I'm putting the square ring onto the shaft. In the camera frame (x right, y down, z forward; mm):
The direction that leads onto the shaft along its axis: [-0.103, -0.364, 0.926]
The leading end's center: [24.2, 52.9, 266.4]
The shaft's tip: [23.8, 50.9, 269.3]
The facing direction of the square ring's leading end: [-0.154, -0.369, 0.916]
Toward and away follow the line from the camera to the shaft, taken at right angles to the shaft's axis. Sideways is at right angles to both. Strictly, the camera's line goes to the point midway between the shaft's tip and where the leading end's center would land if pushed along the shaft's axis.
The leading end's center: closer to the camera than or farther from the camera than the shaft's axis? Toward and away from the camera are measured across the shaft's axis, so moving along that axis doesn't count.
farther
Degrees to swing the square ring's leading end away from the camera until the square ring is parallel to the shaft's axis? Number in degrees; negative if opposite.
1
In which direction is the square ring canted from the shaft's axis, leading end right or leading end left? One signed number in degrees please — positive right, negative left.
-3
